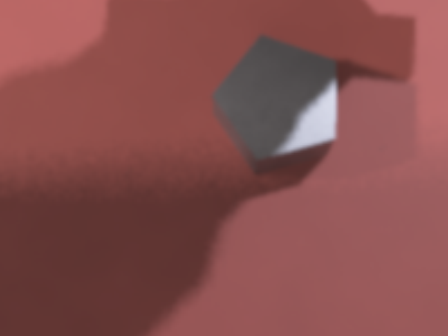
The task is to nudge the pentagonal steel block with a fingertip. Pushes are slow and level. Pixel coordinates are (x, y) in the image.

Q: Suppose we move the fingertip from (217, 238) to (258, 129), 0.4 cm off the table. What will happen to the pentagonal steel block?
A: It slides along with almost no turn.
